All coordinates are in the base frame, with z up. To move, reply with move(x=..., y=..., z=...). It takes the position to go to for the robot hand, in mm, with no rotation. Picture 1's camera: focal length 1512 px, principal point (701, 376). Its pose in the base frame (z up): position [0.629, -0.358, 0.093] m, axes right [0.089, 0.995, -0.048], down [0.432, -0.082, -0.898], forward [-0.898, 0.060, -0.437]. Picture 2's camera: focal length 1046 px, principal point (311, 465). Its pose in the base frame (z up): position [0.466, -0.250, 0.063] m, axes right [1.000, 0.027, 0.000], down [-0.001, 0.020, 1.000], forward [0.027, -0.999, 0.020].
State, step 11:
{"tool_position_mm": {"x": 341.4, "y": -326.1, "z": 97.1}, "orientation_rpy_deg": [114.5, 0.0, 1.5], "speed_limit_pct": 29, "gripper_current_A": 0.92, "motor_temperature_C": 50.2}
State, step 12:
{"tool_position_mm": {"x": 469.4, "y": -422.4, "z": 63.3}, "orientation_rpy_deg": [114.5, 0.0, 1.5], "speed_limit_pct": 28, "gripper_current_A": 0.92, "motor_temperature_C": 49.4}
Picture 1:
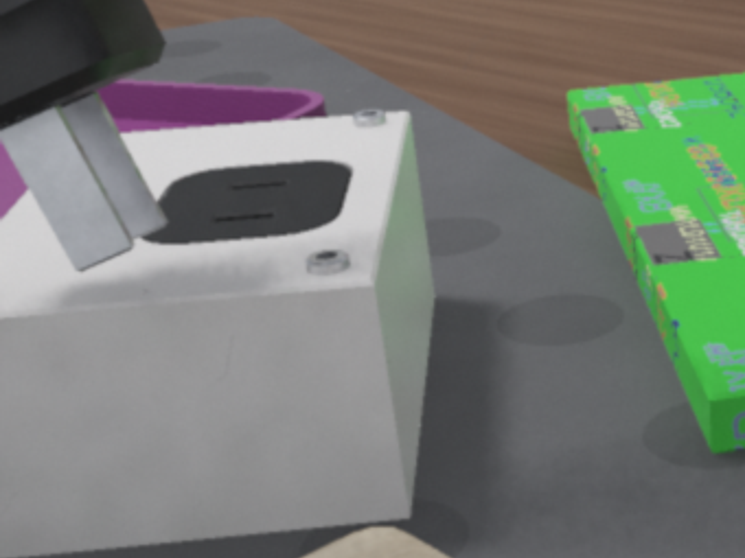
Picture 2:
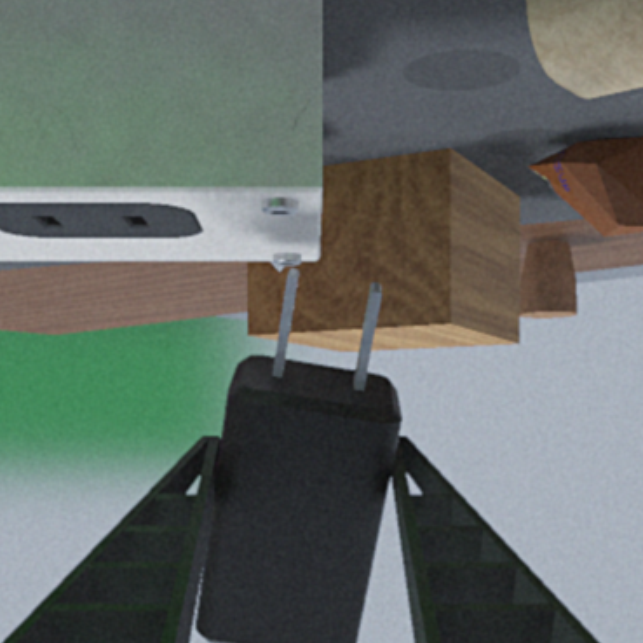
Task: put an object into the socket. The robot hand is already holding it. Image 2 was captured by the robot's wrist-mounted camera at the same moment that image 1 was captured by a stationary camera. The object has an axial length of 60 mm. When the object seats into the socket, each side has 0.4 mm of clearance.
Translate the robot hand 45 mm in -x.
move(x=424.4, y=-422.4, z=63.3)
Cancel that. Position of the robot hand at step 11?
{"x": 341.4, "y": -326.1, "z": 97.1}
